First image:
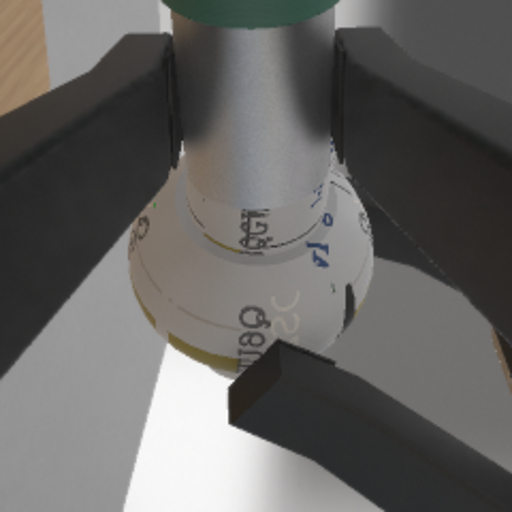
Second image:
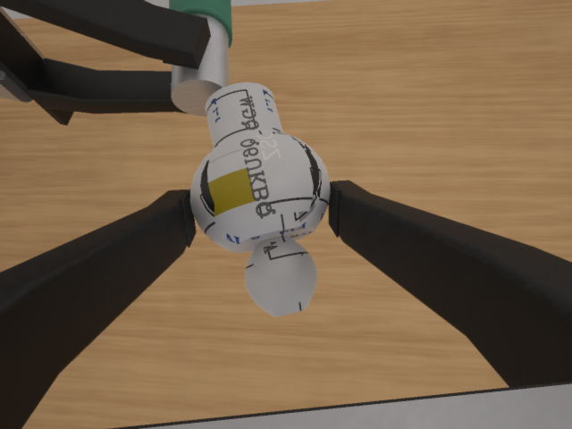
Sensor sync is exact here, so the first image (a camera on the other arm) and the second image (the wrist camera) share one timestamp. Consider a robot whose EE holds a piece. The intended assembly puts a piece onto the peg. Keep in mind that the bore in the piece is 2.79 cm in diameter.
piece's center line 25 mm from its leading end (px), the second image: (251, 154)
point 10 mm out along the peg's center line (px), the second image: (201, 118)
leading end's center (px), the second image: (239, 104)
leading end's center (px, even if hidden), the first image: (263, 123)
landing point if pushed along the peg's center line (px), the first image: (262, 103)
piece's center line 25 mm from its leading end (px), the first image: (256, 200)
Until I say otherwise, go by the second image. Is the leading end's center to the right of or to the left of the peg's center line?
right
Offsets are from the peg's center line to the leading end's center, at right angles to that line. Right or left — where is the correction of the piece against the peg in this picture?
Left
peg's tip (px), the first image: (258, 160)
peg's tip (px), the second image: (201, 99)
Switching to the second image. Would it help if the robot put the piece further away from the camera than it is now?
Yes
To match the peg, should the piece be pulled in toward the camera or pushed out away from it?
Pushed out
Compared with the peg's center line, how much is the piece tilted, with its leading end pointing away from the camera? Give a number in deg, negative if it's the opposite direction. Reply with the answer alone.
-3
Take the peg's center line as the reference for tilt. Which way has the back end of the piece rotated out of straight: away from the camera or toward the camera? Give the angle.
Away from the camera, 3°
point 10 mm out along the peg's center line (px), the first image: (259, 201)
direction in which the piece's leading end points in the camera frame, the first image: [0.09, -0.72, -0.69]
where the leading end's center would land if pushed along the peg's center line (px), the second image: (239, 95)
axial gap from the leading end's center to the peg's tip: 4.8 mm
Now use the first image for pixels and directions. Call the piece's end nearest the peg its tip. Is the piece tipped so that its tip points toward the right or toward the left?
Its tip points toward the right.
